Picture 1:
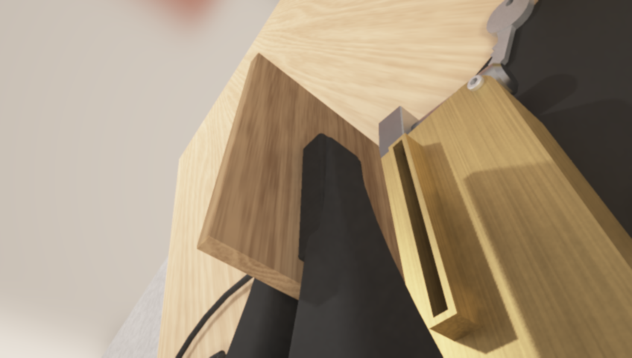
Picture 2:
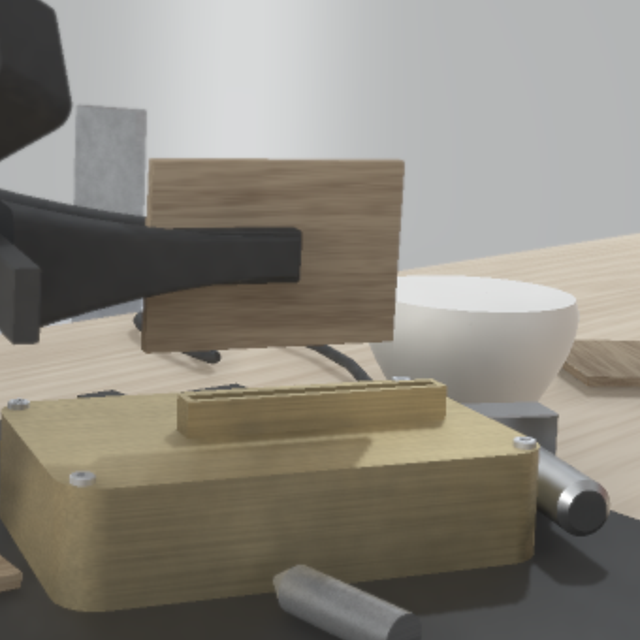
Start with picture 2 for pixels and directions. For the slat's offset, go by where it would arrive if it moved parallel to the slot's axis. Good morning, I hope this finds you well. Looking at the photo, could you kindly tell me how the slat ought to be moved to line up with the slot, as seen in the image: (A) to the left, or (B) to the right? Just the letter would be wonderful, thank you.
B

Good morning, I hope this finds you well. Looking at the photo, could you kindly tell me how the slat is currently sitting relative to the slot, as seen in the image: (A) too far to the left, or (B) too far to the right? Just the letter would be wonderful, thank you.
A

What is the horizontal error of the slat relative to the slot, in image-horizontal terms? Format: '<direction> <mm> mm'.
left 11.9 mm

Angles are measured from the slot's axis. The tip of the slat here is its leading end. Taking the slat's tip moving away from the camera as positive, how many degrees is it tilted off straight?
2°

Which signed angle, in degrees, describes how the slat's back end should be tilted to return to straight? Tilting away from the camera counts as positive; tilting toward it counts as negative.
+2°

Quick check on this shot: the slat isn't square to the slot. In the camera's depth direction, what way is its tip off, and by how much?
Away from the camera, 2°

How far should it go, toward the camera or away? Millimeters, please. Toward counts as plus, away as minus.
-4.2 mm

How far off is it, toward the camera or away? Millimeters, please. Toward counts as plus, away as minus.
+4.2 mm

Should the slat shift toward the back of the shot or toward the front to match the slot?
Toward the back
